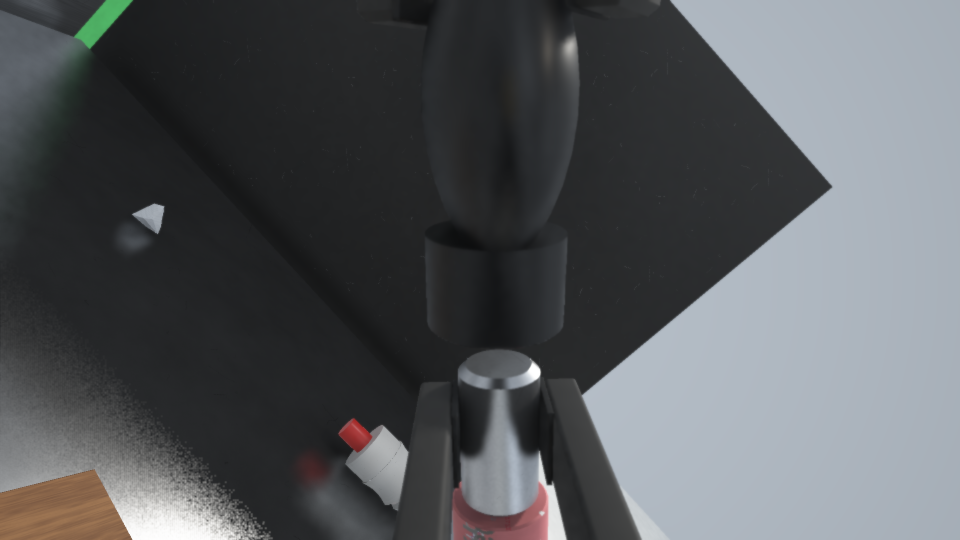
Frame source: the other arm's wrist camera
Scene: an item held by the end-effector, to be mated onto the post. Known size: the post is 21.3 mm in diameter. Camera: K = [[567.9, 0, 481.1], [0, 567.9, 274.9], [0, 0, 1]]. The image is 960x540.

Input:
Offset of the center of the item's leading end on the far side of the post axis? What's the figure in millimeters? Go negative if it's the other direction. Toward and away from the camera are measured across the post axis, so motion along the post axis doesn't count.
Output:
-28
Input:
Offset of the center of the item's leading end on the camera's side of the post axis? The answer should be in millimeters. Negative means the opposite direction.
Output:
28
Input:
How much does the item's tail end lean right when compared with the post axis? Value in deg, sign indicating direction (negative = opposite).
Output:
1
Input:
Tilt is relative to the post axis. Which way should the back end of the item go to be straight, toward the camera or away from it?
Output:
Away from the camera, by 2°.
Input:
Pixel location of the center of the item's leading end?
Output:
(495, 320)
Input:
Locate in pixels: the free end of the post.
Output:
(498, 363)
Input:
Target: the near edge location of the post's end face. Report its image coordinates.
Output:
(498, 378)
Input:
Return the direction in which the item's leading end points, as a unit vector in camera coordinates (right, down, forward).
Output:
[0.00, 0.95, 0.32]
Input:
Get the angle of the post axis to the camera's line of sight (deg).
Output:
65 degrees
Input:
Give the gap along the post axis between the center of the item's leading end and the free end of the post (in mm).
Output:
23 mm
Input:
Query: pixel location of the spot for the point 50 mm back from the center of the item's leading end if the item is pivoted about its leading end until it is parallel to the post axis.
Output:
(491, 53)
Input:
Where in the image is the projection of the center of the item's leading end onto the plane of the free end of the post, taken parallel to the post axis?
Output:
(496, 420)
